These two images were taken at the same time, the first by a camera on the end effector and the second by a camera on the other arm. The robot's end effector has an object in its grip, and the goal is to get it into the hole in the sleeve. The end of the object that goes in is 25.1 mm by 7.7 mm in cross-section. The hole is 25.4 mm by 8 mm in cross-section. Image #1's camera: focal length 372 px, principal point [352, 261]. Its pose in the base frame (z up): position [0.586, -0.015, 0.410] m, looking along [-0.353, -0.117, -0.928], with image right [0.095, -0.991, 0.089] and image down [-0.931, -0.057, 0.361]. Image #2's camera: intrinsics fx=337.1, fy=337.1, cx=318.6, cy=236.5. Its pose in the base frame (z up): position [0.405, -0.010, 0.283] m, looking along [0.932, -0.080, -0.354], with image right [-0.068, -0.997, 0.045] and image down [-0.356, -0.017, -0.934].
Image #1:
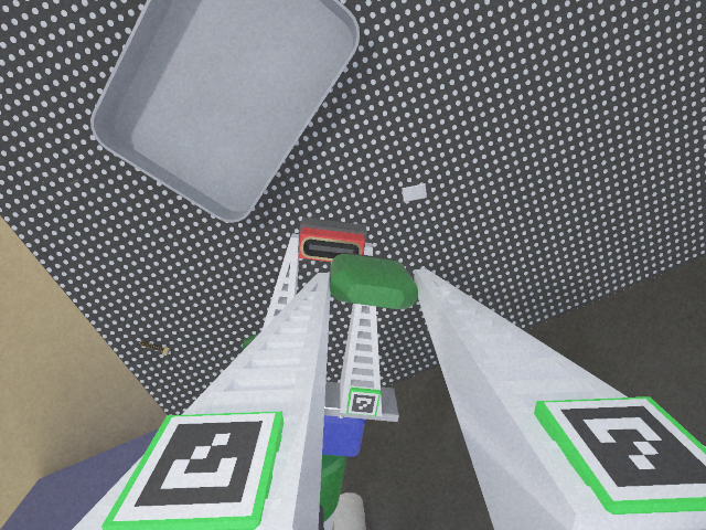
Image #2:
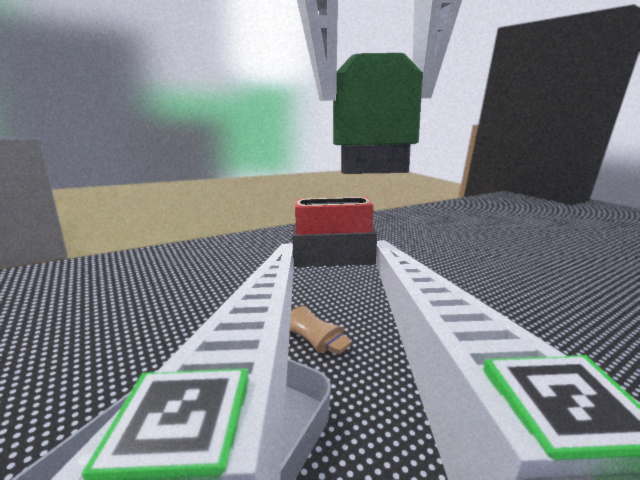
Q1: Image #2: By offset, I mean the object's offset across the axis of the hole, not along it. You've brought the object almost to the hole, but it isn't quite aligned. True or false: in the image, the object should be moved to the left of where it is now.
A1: True
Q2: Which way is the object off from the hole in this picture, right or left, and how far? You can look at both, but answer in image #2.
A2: Right, 15.6 mm
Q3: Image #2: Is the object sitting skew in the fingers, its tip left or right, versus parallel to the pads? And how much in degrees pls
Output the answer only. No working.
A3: Left, 1°
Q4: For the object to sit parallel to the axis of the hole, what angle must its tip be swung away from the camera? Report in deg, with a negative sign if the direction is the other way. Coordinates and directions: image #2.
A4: 6
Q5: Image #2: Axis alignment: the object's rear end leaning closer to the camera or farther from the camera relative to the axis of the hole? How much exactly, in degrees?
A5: Farther, 6°
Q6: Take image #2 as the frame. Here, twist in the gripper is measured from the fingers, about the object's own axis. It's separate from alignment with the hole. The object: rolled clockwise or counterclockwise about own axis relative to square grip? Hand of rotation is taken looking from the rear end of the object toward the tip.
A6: Clockwise
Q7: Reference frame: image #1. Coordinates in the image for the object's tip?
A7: [366, 263]
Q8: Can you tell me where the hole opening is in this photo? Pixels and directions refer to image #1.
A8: [331, 250]
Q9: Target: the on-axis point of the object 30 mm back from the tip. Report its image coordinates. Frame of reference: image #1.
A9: [373, 286]
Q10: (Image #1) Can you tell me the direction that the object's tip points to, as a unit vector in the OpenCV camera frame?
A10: [-0.04, -0.27, 0.96]
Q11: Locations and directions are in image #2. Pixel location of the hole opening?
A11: [333, 201]
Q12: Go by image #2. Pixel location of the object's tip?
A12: [374, 172]
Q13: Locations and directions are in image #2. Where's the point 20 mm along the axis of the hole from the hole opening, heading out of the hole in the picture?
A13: [332, 147]
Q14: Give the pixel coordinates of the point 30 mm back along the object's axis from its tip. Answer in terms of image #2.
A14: [377, 85]
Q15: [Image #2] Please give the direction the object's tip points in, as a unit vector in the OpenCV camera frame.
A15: [0.02, 0.96, 0.27]
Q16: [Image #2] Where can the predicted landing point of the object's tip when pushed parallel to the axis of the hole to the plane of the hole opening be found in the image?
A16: [373, 200]
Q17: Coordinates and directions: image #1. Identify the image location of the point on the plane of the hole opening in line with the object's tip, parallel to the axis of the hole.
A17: [365, 255]
